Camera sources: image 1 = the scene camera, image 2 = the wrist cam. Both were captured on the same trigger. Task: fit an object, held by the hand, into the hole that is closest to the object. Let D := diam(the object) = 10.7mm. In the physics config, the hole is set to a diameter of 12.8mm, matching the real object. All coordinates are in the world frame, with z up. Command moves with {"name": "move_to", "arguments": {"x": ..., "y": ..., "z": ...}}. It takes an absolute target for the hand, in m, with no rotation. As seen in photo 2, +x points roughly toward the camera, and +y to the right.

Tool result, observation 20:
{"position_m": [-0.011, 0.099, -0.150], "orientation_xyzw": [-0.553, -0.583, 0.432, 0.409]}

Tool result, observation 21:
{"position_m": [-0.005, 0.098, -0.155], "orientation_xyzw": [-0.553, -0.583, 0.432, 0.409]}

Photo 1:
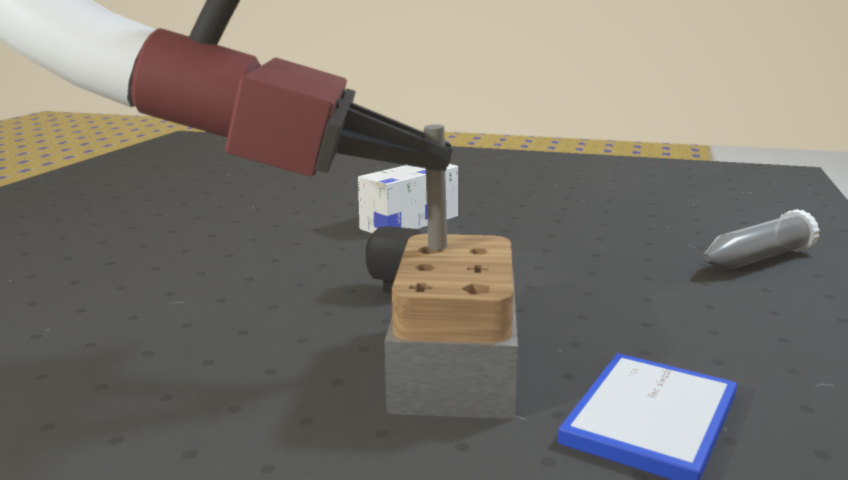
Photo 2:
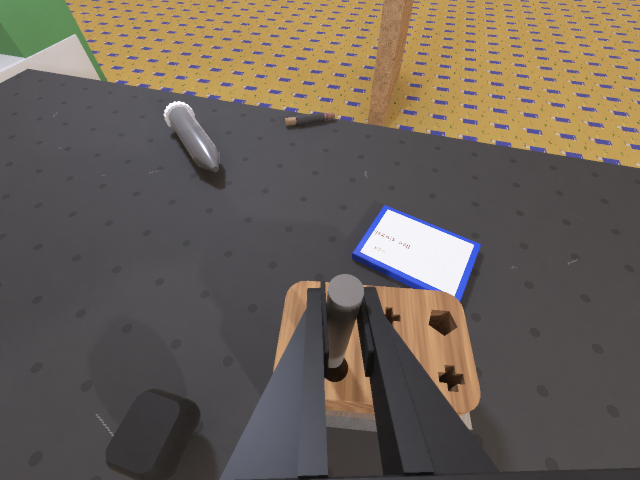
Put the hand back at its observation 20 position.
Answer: {"name": "move_to", "arguments": {"x": -0.011, "y": 0.099, "z": -0.150}}
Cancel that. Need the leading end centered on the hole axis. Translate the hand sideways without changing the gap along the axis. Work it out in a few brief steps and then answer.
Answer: Now at [-0.005, 0.098, -0.155]
Move by [0.005, 0.001, 0.000]
x: -0.005 + 0.005 = 0.000
y: 0.098 + 0.001 = 0.099
z: -0.155 + 0.000 = -0.155
Answer: {"name": "move_to", "arguments": {"x": 0.000, "y": 0.099, "z": -0.155}}
